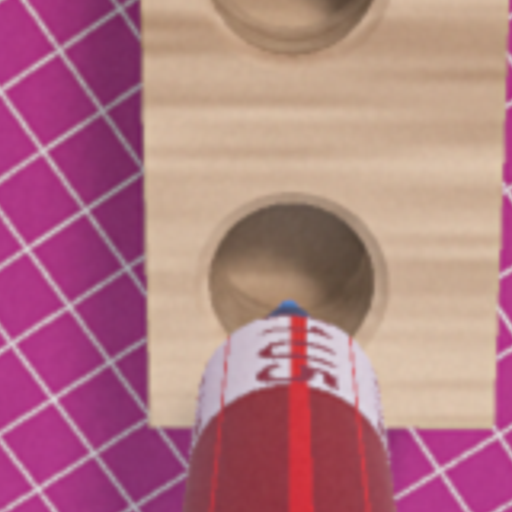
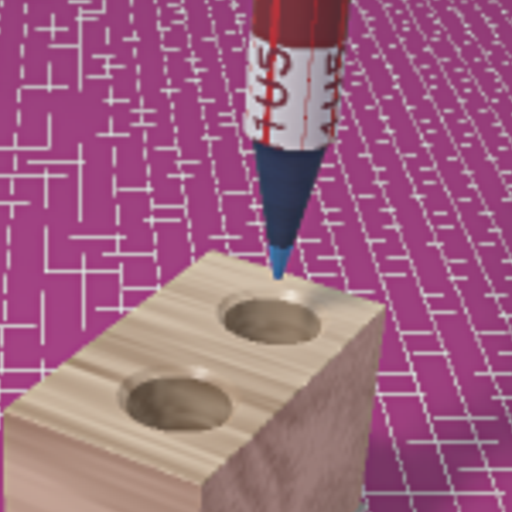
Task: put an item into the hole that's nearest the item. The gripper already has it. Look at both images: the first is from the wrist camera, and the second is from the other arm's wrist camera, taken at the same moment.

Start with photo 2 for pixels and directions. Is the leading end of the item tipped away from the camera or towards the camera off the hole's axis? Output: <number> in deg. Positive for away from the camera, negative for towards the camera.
0

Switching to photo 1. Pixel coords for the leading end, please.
x=288, y=307

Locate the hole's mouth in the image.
x=291, y=287

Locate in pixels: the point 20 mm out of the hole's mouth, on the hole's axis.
x=291, y=337

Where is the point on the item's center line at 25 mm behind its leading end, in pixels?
x=289, y=376

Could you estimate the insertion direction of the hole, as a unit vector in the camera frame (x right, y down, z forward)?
[0.00, -0.30, 0.96]

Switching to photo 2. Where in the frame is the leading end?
x=277, y=277

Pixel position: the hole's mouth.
x=273, y=315

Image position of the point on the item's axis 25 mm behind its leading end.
x=287, y=167

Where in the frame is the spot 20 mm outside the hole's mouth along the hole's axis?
x=280, y=230

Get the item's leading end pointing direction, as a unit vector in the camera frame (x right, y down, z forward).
[-0.05, 0.81, 0.58]

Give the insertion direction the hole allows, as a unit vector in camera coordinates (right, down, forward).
[-0.05, 0.81, 0.59]

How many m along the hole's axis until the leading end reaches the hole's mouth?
0.0092 m

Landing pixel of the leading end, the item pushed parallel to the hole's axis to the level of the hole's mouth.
x=274, y=316

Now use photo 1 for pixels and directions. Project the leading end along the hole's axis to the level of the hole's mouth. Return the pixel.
x=288, y=285

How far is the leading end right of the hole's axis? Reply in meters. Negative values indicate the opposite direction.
-0.0003
